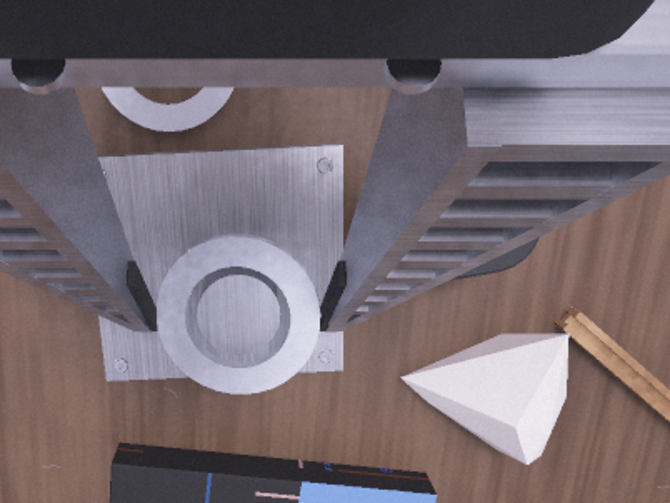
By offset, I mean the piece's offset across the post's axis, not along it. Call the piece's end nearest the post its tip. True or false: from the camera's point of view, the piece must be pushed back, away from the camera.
True
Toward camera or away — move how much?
1.2 mm away from the camera.
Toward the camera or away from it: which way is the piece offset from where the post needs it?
Toward
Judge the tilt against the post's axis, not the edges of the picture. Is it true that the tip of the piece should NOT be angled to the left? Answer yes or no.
no
